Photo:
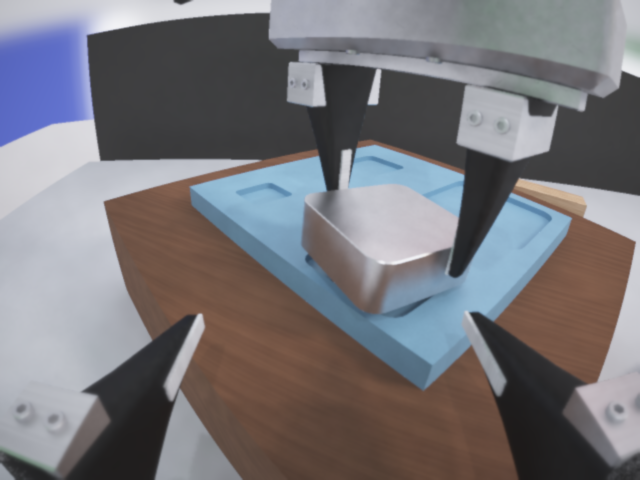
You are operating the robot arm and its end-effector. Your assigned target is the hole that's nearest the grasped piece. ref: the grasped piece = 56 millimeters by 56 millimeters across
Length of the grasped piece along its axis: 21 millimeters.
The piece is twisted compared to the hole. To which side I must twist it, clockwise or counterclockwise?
Counterclockwise

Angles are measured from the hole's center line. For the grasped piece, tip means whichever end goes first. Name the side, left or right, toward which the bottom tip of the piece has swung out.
left

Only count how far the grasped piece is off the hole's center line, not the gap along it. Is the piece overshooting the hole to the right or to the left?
left

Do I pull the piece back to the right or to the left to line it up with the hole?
right

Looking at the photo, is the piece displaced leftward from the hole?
Yes

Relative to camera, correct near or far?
Far

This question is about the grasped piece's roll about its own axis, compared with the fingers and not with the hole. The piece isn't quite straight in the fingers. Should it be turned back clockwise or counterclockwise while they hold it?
It should be turned back counterclockwise, 11 degrees.

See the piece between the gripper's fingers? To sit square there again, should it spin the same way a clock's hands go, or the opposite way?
It should spin the opposite way to a clock's hands, by 11°.
